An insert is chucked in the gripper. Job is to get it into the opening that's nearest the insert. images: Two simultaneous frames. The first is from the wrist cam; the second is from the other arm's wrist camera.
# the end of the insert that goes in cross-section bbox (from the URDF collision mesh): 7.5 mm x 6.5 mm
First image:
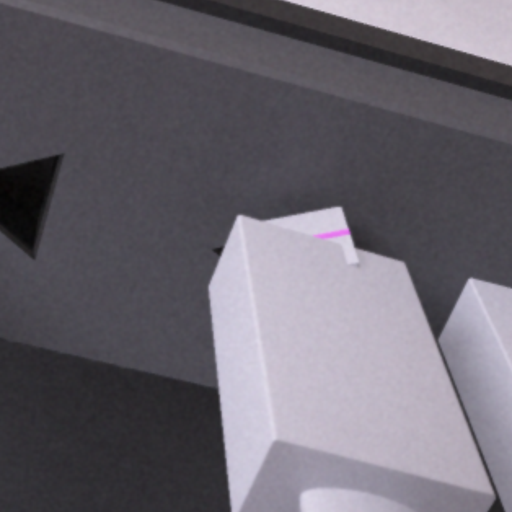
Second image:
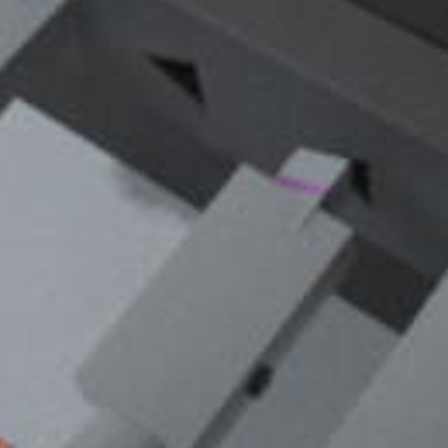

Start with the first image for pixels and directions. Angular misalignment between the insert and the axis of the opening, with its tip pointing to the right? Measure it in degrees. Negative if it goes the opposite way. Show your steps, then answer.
Tip at (297, 237)
30 mm back along its center line: (356, 482)
If it were straight, that would be at (356, 482)
The difference has a component of 0.0 px to the right
At about 17.21 px/mm, that's 0.0 / 17.21 = 0.0 mm
Its back end leans asin(0.0 / 30) = 0° that way
Final answer: 0
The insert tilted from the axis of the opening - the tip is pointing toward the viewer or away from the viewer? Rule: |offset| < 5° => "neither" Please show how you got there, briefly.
If it were straight, the insert would be seen about 30° from end-on
It's seen about 30° from end-on
Its back end leans 30 - 30 = 0°
Final answer: neither
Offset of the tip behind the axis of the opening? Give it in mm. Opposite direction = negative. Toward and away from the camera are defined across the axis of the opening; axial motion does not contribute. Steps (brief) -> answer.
The first image: tip at (297, 237), opening at (278, 266)
The second image: tip at (334, 167), opening at (347, 172)
Let g be the gap along the axis, d the offset away from the first image's camera, and s the offset to the right in the first image
s ≈ 2.0 mm
In the first image it looks -1.9 mm out along the axis: 0.51 g + 0.86 d - 0.02 s = -1.9
In the second image it looks 0.4 mm out along the axis: 0.93 g + 0.24 d - 0.29 s = 0.4
Solving: g = 1.9 mm, d = -3.3 mm
Final answer: -3.3
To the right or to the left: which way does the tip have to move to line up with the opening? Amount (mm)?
Left, 2.0 mm
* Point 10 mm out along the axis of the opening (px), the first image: (291, 331)
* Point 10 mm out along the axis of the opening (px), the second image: (291, 244)
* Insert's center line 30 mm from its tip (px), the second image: (150, 405)
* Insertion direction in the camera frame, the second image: [0.57, -0.68, 0.46]
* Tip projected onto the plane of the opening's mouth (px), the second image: (344, 153)
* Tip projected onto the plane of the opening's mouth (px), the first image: (294, 226)
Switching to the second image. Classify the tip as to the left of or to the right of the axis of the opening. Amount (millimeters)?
Left, 1.4 mm
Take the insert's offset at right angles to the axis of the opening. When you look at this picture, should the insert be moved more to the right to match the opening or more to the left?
right
